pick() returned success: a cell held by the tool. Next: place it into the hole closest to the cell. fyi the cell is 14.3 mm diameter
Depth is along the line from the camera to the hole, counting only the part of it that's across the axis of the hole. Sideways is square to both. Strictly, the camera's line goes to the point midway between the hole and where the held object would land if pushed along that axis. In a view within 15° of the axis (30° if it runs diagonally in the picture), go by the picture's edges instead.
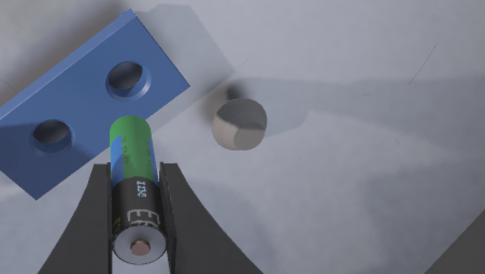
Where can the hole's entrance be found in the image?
(128, 81)

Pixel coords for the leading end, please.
(130, 132)

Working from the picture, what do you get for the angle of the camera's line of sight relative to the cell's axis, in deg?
34 deg

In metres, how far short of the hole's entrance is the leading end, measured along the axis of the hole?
0.0196 m

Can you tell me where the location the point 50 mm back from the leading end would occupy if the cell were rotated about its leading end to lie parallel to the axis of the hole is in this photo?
(177, 243)

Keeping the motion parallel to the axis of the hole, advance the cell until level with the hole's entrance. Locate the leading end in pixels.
(117, 103)

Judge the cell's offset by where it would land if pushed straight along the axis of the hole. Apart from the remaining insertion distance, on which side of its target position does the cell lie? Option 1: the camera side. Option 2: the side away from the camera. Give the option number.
2

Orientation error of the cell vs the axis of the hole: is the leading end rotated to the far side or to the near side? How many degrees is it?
far side, 5 deg

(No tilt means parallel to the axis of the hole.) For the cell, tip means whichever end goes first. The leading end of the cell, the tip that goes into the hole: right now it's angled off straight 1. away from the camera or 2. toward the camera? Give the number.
1

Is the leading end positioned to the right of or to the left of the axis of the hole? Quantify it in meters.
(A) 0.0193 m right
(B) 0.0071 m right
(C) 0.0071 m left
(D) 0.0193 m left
C

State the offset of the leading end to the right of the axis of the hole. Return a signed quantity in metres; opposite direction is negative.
-0.0071

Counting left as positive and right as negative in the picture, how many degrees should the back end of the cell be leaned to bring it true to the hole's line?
-10°

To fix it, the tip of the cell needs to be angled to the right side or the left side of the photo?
It needs to be angled to the left side.

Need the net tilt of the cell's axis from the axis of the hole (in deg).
11 deg
